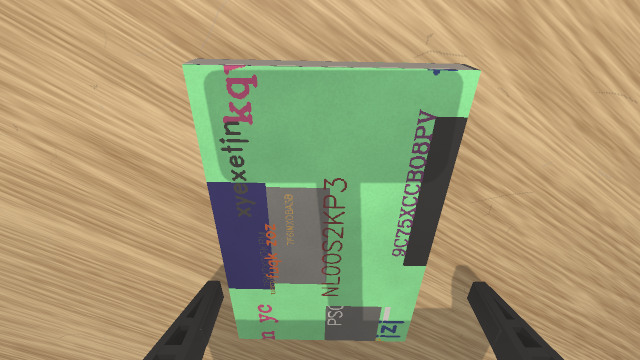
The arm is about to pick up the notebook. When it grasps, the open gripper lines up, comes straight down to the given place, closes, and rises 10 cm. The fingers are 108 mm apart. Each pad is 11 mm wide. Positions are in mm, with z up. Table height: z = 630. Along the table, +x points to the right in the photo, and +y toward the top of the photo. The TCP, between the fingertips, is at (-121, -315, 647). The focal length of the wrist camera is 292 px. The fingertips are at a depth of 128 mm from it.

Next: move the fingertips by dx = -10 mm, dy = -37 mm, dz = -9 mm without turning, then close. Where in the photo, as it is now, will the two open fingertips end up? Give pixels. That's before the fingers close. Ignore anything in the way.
(220, 321) and (424, 322)

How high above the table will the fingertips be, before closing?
8 mm

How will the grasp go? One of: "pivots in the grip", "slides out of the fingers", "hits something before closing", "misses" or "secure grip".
secure grip

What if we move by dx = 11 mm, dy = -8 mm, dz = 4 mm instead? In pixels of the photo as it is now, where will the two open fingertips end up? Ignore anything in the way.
(247, 308) and (494, 309)

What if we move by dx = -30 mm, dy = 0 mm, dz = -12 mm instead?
(167, 267) and (395, 268)

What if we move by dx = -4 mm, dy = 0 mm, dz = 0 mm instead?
(212, 288) and (459, 289)
